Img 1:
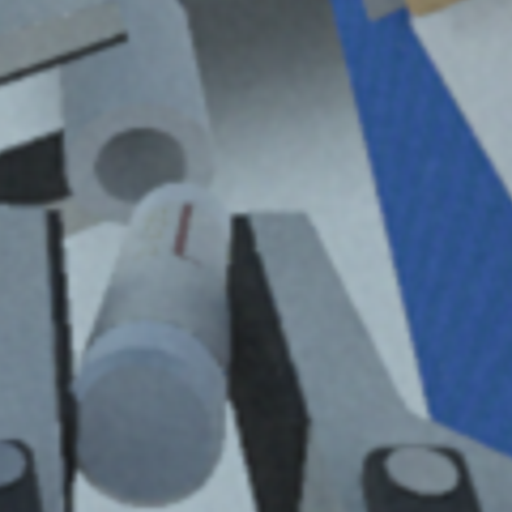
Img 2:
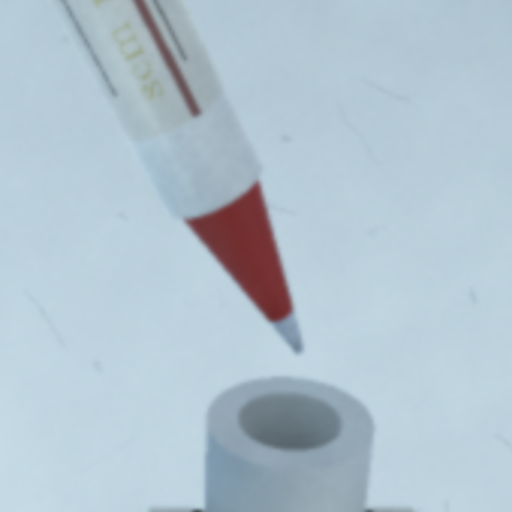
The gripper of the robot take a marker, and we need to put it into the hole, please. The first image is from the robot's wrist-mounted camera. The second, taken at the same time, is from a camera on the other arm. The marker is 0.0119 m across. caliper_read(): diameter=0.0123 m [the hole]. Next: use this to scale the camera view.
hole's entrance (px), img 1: [141, 166]
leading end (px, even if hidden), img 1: [191, 192]
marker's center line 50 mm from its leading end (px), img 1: [169, 297]
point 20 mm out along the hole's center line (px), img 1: [155, 265]
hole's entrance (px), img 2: [289, 420]
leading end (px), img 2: [300, 351]
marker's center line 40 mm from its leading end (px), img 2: [147, 60]
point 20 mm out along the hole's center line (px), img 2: [300, 267]
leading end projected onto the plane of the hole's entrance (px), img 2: [297, 394]
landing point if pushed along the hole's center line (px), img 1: [185, 164]
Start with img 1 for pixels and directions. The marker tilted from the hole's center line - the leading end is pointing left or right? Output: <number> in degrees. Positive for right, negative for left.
5
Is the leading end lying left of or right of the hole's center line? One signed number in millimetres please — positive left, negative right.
-5.8
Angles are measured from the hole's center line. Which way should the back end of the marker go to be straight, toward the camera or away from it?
Away from the camera, by 27°.
